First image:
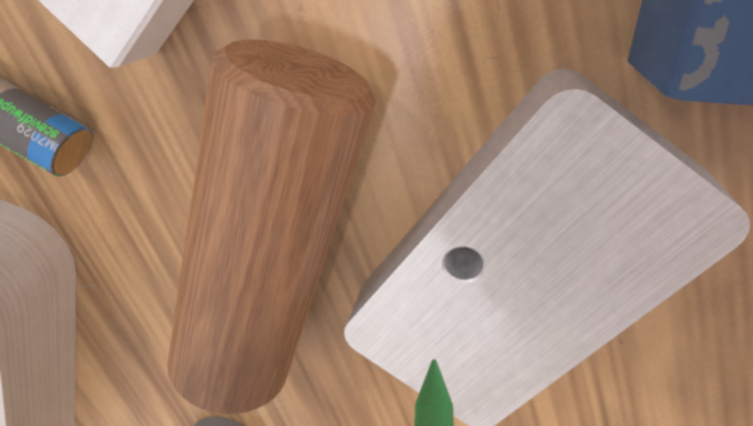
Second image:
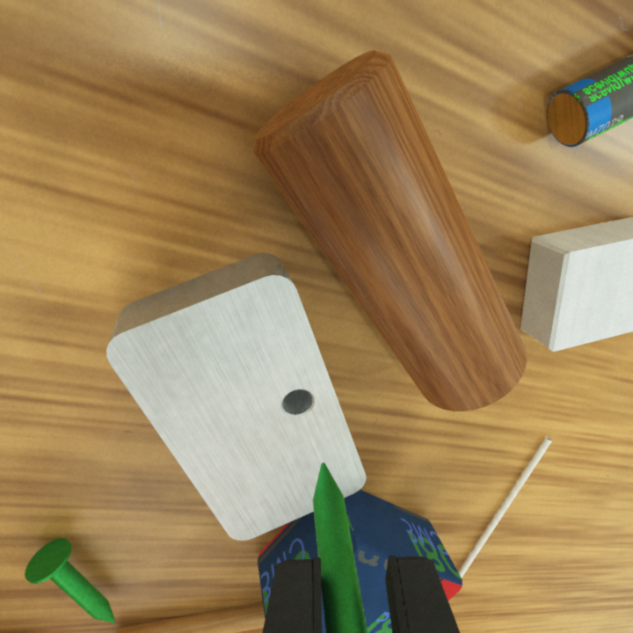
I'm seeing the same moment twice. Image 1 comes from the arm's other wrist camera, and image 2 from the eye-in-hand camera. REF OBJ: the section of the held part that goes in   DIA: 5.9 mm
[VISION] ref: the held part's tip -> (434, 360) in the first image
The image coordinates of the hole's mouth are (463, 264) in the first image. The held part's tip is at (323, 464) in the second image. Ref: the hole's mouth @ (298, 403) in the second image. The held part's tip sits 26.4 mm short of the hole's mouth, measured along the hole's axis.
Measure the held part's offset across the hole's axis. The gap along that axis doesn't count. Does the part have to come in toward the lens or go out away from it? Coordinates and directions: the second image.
out
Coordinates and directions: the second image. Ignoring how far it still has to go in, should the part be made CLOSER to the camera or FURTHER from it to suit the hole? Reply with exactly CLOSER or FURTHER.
FURTHER
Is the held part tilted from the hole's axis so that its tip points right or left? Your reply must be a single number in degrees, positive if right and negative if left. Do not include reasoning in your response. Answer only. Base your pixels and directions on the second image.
9
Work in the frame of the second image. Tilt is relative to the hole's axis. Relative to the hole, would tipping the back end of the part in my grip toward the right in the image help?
Yes
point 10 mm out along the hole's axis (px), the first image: (460, 293)
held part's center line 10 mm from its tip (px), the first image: (434, 412)
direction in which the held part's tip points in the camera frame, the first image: [0.10, -0.55, 0.83]
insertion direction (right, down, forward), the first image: [0.21, -0.45, 0.87]
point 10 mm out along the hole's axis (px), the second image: (306, 428)
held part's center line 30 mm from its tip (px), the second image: (345, 619)
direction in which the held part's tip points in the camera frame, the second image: [-0.11, -0.46, 0.88]
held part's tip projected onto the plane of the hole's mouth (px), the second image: (297, 390)
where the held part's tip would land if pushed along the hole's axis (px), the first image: (447, 273)
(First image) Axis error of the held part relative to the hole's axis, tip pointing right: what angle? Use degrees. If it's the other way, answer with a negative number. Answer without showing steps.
-6
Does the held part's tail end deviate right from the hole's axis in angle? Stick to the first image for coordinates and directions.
yes
